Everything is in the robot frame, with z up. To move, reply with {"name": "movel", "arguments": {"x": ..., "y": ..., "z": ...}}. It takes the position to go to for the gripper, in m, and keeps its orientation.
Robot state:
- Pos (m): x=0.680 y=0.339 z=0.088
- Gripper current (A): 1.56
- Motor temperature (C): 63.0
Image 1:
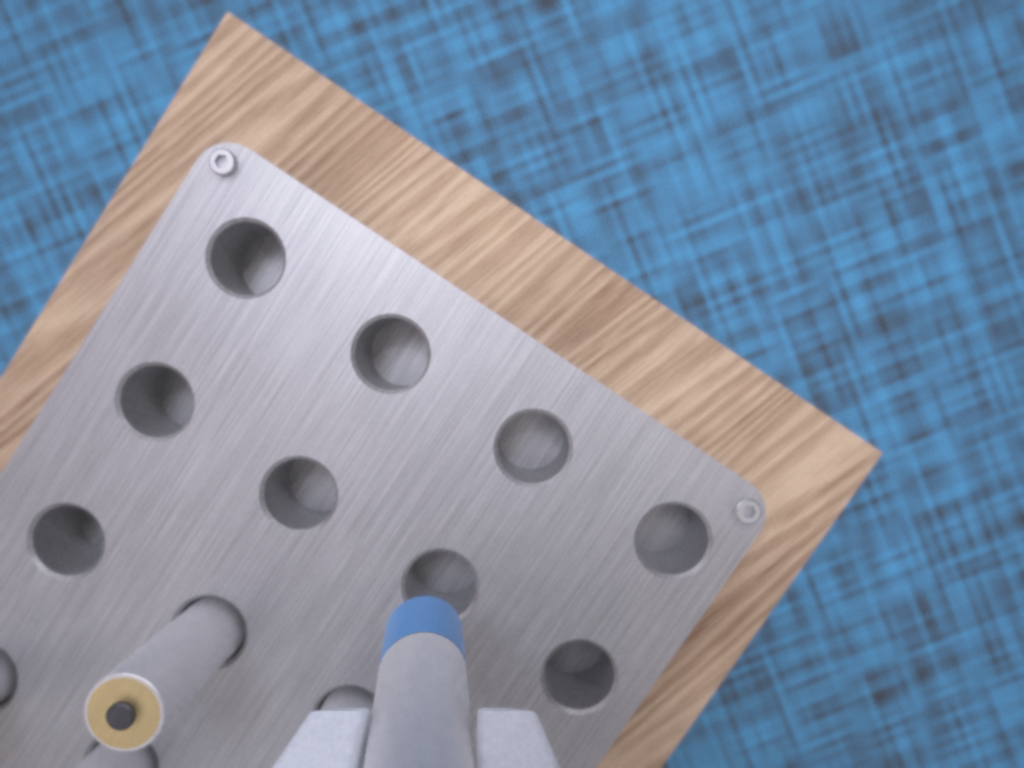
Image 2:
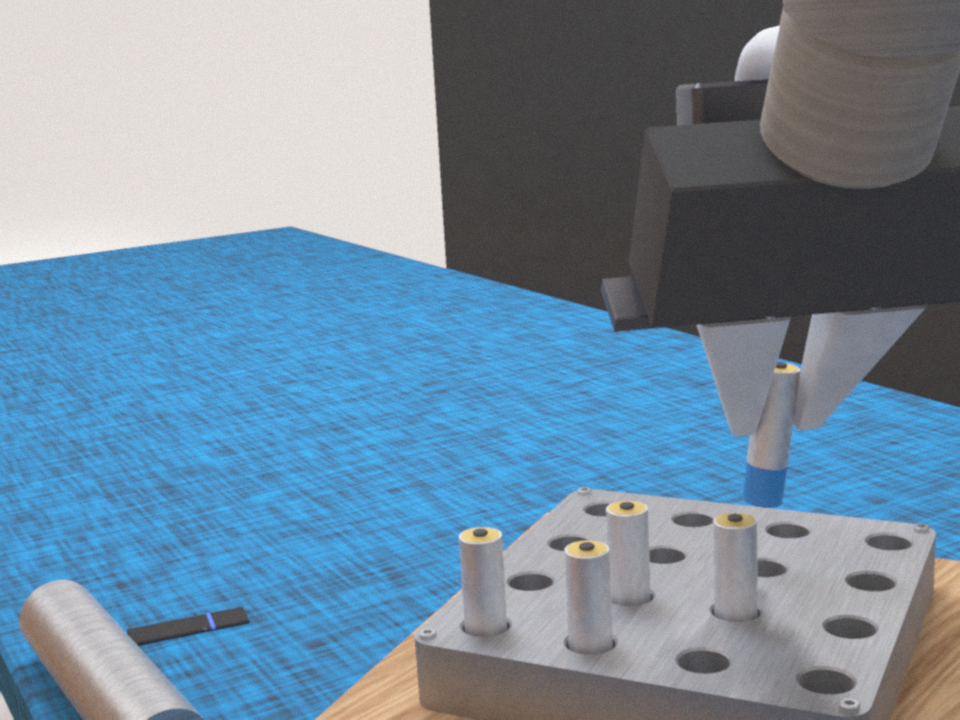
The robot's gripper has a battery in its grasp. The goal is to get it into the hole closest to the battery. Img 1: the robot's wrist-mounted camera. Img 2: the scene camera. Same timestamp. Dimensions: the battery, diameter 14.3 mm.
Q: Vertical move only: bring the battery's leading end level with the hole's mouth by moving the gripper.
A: {"name": "movel", "arguments": {"x": 0.680, "y": 0.339, "z": 0.063}}
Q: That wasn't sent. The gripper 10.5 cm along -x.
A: {"name": "movel", "arguments": {"x": 0.575, "y": 0.339, "z": 0.088}}
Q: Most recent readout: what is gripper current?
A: 1.56 A
